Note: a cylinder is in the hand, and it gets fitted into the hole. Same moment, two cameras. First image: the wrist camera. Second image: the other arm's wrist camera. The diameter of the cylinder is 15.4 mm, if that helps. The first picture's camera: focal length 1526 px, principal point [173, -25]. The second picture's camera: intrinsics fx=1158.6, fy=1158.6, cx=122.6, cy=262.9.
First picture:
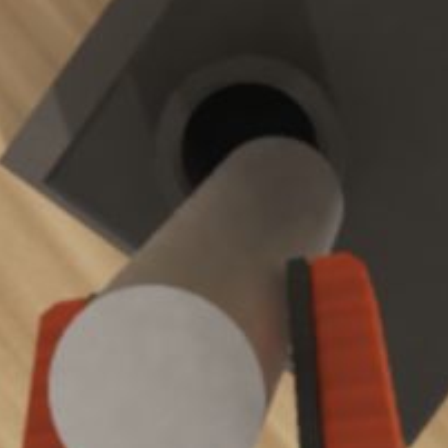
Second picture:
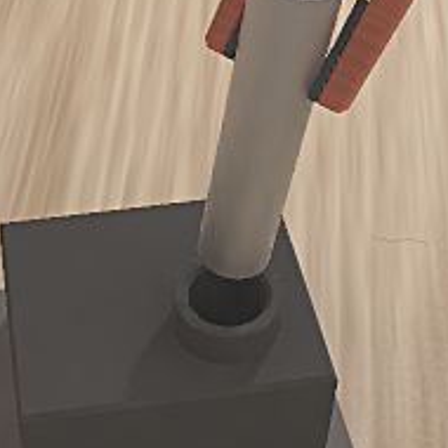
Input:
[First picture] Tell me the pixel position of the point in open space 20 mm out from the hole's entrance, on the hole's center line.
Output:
[246, 176]
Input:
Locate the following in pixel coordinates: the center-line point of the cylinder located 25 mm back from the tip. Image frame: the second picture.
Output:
[253, 168]
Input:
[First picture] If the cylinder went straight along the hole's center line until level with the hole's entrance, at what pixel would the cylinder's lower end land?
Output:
[276, 192]
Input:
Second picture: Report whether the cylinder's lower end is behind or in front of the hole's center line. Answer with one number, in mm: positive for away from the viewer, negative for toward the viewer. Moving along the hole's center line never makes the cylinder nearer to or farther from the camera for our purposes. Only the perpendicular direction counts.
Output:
5.9
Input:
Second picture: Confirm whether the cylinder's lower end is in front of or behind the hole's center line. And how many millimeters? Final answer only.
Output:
5.9 mm behind
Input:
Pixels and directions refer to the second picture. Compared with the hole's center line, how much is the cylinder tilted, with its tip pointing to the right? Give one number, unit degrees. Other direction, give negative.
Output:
-6
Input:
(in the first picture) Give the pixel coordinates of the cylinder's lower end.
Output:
[276, 202]
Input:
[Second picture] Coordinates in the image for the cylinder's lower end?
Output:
[233, 250]
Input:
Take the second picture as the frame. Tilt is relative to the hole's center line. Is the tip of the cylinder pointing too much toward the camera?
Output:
No
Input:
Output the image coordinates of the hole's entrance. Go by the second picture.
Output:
[227, 292]
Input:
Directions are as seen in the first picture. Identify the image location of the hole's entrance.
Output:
[249, 151]
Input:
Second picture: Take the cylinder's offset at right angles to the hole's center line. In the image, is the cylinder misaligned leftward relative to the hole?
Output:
No
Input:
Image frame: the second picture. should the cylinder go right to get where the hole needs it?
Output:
no
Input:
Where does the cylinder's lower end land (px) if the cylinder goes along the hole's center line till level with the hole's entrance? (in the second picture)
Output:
[232, 272]
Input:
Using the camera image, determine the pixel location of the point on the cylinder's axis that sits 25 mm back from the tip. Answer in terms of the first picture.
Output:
[247, 248]
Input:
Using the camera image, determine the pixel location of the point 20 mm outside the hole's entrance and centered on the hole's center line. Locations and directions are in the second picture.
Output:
[231, 226]
